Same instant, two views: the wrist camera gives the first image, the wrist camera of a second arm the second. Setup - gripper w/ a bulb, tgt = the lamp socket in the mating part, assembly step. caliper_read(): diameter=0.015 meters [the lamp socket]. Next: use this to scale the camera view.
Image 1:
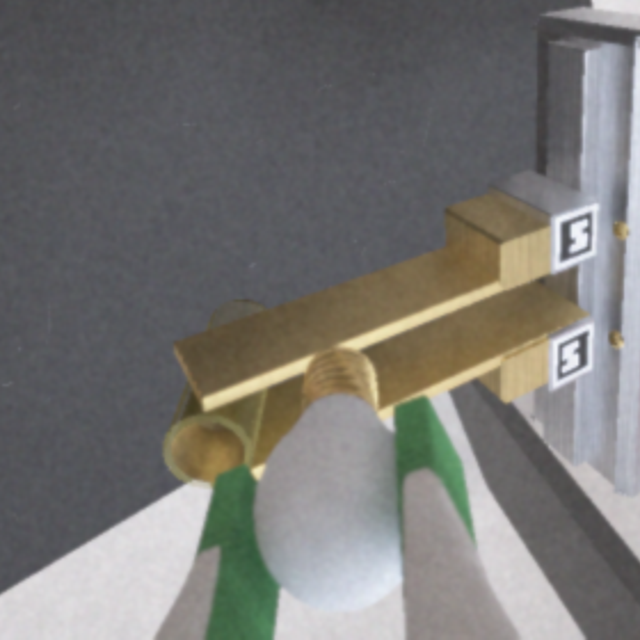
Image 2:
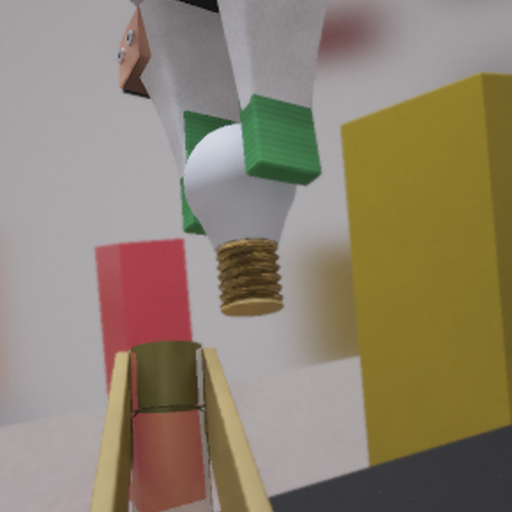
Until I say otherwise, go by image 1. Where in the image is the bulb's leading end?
[339, 375]
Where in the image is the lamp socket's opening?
[208, 452]
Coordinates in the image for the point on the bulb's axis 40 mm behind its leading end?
[340, 566]
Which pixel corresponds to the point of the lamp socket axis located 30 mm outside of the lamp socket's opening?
[167, 595]
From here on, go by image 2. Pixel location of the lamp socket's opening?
[165, 348]
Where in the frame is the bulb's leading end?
[252, 310]
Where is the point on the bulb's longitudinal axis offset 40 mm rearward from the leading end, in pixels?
[236, 143]
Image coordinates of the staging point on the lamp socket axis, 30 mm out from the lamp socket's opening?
[161, 238]
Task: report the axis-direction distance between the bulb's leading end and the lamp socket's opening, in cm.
0.1 cm
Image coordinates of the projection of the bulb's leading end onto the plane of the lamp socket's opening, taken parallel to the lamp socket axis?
[253, 317]
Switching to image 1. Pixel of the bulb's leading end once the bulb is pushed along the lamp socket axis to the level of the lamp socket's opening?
[339, 370]
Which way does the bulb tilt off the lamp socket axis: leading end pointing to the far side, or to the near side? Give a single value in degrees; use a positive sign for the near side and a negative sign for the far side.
0
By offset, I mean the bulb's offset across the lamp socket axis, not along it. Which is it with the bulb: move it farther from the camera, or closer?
Move it farther from the camera, 24 mm.
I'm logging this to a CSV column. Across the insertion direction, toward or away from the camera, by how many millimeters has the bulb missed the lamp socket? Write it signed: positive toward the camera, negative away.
24
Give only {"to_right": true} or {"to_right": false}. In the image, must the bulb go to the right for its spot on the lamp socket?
{"to_right": false}
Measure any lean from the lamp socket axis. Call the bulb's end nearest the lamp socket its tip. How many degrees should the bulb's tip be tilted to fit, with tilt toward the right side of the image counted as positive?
2°
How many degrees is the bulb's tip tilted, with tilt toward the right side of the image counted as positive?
-2°
